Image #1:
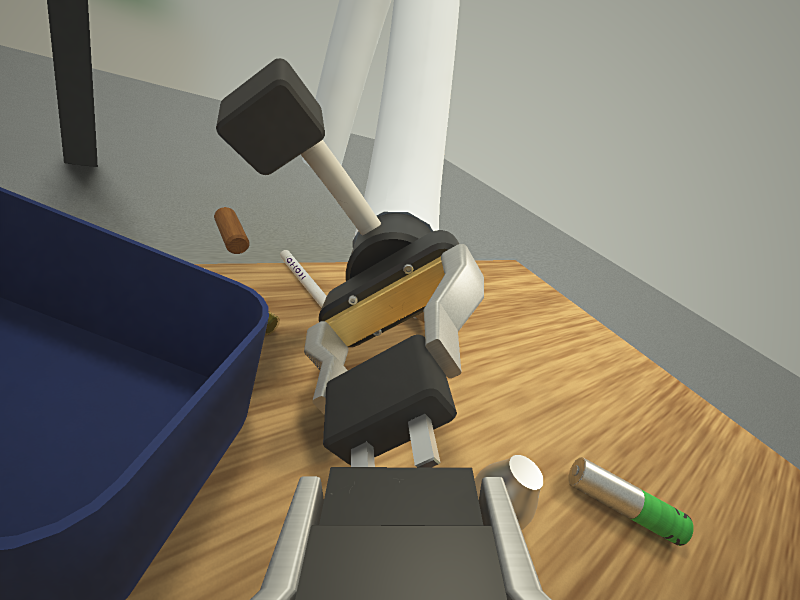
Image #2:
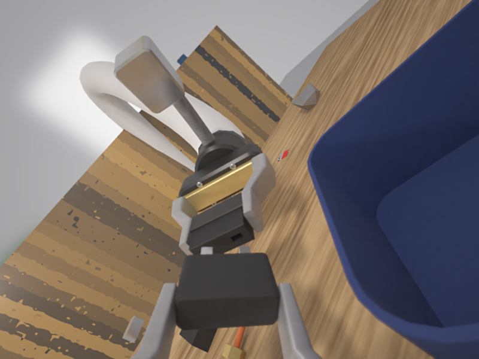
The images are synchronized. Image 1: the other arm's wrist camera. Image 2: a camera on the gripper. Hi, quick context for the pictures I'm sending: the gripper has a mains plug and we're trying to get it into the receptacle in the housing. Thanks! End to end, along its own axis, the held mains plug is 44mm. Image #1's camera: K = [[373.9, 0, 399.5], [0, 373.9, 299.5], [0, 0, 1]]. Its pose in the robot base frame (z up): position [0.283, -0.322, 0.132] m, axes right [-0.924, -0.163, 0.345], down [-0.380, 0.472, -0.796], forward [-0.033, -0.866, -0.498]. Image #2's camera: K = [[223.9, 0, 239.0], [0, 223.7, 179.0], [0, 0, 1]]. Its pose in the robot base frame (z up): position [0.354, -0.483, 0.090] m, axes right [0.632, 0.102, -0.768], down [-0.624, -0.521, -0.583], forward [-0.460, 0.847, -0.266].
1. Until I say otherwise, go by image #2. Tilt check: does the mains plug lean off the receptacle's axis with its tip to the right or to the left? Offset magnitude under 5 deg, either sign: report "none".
none

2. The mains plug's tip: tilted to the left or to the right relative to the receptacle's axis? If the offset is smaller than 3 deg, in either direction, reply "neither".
neither

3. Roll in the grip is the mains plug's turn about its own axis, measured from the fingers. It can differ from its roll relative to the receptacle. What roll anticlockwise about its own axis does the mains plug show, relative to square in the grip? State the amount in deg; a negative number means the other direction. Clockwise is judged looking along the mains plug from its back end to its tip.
0

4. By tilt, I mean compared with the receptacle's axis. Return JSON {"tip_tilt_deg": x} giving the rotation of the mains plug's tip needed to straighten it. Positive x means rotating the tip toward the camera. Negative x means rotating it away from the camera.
{"tip_tilt_deg": 10}

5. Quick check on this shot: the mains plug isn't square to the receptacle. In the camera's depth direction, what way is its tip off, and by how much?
Away from the camera, 10°

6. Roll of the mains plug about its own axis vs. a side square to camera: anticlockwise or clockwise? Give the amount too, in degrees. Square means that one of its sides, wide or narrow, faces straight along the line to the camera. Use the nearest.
2 deg clockwise

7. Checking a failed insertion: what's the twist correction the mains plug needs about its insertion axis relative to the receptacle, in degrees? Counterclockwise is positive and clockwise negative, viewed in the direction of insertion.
32°

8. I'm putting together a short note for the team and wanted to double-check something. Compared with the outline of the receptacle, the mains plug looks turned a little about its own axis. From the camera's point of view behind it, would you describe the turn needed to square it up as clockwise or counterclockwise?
Counterclockwise

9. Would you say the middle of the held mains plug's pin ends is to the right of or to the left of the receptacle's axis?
Right

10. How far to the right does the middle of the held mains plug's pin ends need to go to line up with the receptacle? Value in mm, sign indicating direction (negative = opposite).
-3

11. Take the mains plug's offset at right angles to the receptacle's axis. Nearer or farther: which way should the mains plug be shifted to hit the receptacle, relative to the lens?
Nearer

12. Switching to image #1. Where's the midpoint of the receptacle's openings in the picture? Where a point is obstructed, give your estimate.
x=401, y=483

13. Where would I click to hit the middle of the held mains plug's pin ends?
x=395, y=480

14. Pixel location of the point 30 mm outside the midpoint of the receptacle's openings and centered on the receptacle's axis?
x=401, y=407

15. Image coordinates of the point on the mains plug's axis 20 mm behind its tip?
x=388, y=422

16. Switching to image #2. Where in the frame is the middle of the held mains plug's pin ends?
x=225, y=249

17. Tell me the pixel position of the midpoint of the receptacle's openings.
x=221, y=245

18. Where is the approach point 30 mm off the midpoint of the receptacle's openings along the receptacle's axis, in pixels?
x=220, y=289

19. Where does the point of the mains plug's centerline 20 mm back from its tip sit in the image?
x=226, y=272

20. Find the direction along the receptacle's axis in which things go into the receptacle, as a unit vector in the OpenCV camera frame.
[-0.05, -0.47, 0.88]

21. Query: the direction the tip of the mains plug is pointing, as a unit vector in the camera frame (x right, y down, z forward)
[-0.08, -0.30, 0.95]

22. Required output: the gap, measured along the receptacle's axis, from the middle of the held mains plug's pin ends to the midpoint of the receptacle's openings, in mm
2

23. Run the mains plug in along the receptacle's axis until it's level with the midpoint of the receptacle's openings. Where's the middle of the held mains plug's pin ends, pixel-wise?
x=225, y=246

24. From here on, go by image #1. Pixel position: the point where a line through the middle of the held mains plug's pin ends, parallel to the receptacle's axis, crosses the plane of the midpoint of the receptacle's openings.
x=395, y=488

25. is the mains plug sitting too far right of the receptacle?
no

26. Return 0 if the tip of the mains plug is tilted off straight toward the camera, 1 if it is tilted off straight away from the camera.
1

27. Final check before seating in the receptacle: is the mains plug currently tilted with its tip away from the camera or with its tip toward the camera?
It is tilted with its tip 8° away from the camera.
